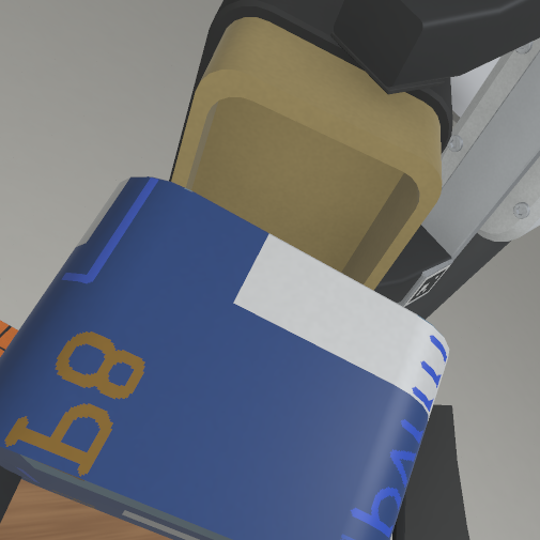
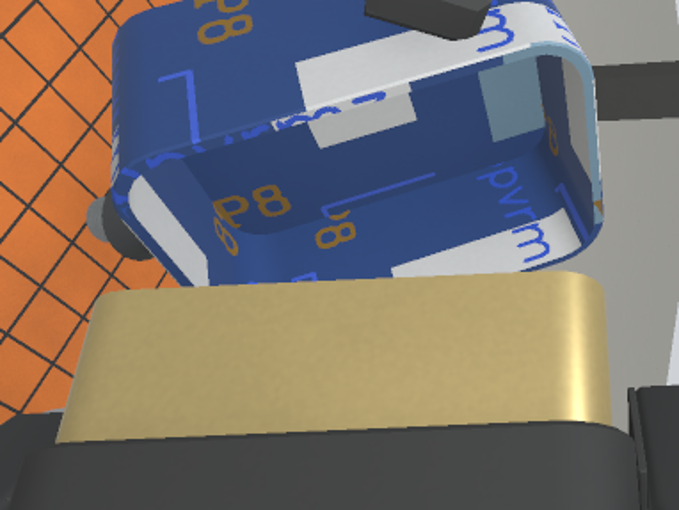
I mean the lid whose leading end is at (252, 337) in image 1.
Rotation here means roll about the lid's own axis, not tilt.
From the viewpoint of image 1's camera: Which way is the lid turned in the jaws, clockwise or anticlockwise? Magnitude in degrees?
Clockwise, 25°
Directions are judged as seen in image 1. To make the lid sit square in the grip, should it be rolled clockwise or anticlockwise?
Anticlockwise
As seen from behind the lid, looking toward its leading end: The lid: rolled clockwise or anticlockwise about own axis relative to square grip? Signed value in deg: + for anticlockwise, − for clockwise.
-25
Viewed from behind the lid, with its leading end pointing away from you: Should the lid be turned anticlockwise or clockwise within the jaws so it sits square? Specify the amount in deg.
Anticlockwise, 25°
